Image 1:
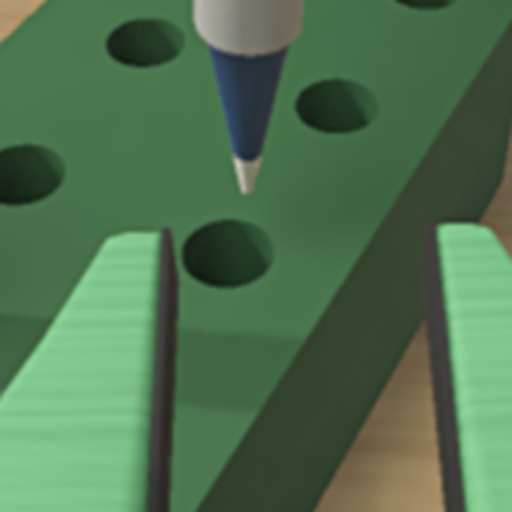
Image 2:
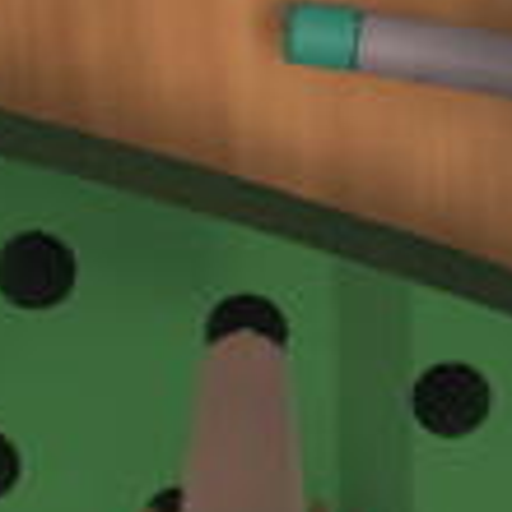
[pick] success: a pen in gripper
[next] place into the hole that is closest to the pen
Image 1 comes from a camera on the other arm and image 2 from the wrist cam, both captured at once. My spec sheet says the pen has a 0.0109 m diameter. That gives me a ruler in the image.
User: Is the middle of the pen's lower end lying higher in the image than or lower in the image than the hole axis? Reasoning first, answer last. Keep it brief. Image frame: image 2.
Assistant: Leading end at (245, 333), hole at (246, 332)
Gap along the axis ≈ 11.3 mm
Pushed straight in, it lands at (245, 313)
Its miss has a component of 19.2 px up in the image
Scale that way ≈ 6.64 px/mm
Offset = 19.2 / 6.64 = 2.9 mm
=> Higher
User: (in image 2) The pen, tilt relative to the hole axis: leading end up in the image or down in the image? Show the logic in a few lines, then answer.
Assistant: Leading end at (245, 333)
50 mm back along its center line: (244, 433)
If it were straight, that would be at (243, 453)
The difference has a component of 19.4 px up in the image
At about 8.92 px/mm, that's 19.4 / 8.92 = 2.2 mm
Its rear end leans asin(2.2 / 50) = 3° that way, so its leading end points down in the image
=> Down
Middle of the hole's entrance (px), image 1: (227, 253)
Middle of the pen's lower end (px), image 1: (247, 190)
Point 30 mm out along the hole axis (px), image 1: (214, 62)
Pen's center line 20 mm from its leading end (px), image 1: (248, 55)
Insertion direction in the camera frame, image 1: [-0.01, 0.64, 0.77]
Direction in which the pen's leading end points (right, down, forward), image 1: [-0.05, 0.63, 0.77]
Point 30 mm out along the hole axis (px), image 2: (245, 393)
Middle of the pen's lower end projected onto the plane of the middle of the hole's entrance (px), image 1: (250, 255)
